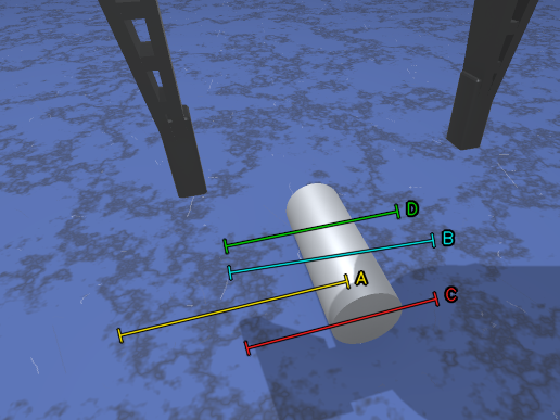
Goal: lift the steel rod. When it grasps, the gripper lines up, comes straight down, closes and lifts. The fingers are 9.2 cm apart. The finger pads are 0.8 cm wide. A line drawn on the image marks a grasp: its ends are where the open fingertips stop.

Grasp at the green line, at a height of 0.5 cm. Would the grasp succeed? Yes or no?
Yes
